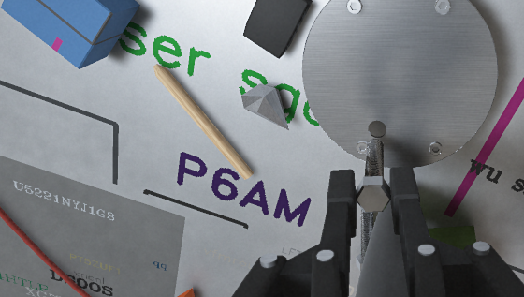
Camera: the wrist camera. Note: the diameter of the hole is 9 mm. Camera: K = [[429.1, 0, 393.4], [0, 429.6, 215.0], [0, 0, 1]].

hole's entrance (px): [377, 129]
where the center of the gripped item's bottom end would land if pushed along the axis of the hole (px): [377, 137]
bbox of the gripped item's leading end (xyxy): [367, 138, 383, 152]
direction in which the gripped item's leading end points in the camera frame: [-0.02, -0.57, 0.82]
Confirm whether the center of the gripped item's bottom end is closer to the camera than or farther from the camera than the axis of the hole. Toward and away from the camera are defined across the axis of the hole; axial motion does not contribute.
farther
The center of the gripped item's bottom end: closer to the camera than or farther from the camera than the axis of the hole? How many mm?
4.1 mm farther
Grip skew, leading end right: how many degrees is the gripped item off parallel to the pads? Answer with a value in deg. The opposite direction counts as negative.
3
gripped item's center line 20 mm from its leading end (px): [374, 165]
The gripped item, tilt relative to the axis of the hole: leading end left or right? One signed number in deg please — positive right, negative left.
-4
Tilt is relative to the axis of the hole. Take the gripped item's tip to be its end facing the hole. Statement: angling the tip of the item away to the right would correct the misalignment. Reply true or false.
true
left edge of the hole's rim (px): [368, 127]
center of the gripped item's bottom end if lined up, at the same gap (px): [375, 137]
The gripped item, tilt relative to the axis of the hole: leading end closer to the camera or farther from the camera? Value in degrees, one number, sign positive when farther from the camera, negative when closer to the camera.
1
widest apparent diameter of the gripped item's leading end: 16 px
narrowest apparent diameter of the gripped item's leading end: 15 px
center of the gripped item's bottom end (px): [375, 145]
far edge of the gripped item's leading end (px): [373, 152]
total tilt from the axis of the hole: 5°
